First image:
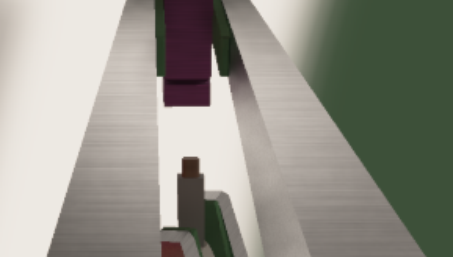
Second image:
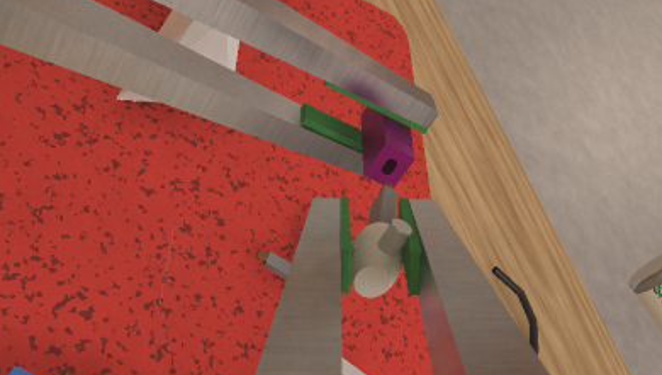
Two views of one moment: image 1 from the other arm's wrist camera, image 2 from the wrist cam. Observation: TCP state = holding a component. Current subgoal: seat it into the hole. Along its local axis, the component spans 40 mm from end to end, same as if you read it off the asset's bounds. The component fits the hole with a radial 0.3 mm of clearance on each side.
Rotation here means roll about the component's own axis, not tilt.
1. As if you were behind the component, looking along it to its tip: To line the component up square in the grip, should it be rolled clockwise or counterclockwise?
counterclockwise
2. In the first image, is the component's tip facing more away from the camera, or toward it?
toward
